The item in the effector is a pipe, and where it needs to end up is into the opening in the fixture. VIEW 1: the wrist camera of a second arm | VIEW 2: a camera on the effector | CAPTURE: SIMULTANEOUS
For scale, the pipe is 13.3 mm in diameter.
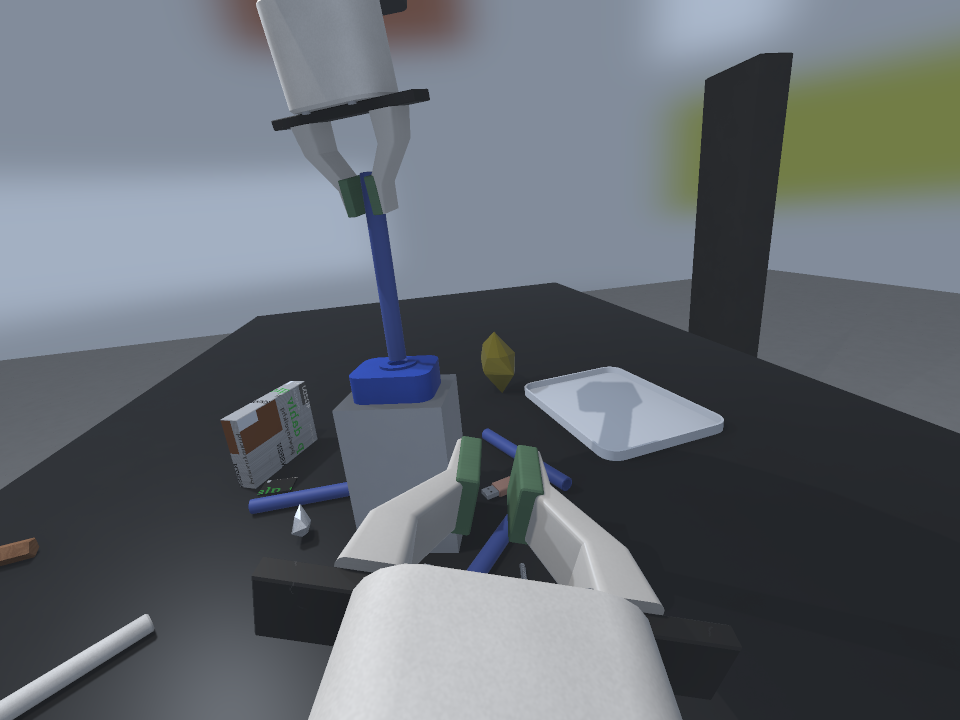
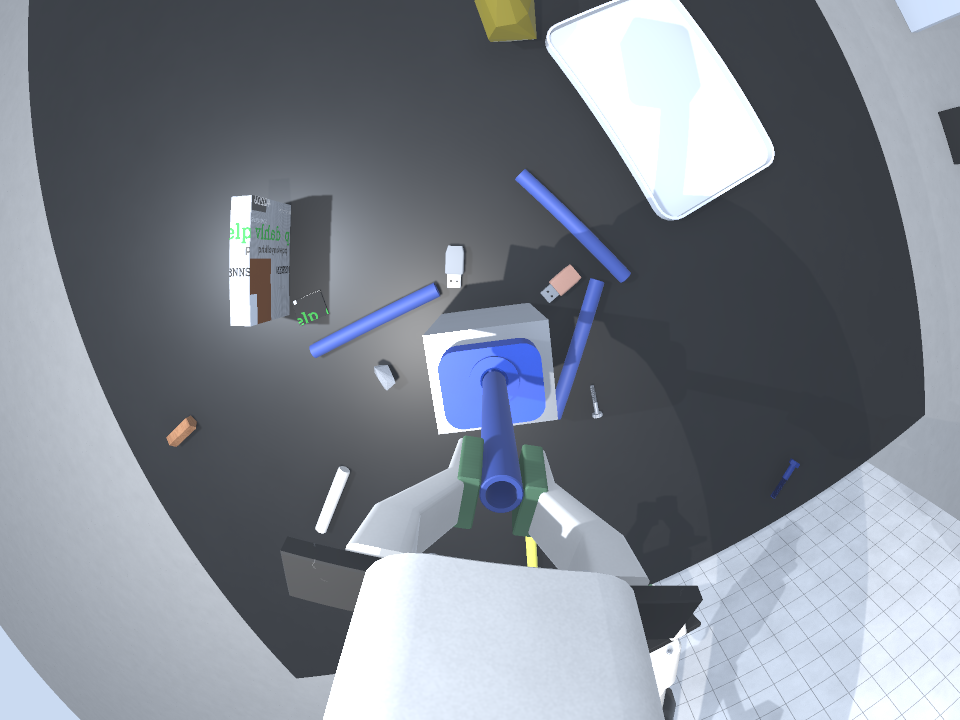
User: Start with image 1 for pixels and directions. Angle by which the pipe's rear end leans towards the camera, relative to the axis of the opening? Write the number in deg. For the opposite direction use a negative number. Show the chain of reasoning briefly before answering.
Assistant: If it were straight, the pipe would be seen about 73° from end-on
It's seen about 73° from end-on
Its rear end leans 73 - 73 = 0°
Answer: 0

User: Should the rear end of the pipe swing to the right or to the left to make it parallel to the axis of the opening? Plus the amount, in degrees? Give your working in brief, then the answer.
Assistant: Tip at (397, 358)
50 mm back along its center line: (387, 292)
If it were straight, that would be at (387, 292)
The difference has a component of 0.2 px to the left
At about 1.41 px/mm, that's 0.2 / 1.41 = 0.1 mm
Its rear end leans asin(0.1 / 50) = 0° that way
Answer: 0 deg
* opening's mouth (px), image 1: (398, 361)
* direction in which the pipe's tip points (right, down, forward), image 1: [0.09, 0.95, 0.31]
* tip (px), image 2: (494, 382)
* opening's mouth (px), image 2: (494, 381)
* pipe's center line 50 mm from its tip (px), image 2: (496, 410)
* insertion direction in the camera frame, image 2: [0.00, -0.21, 0.98]
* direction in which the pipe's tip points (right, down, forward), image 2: [0.01, -0.21, 0.98]
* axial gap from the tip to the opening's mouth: 2.9 mm
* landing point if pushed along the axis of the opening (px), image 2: (494, 381)
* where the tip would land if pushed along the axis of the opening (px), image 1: (398, 361)

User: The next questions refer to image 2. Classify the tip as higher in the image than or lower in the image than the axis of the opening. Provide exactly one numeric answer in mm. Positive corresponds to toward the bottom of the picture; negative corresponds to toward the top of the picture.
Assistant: 0.0
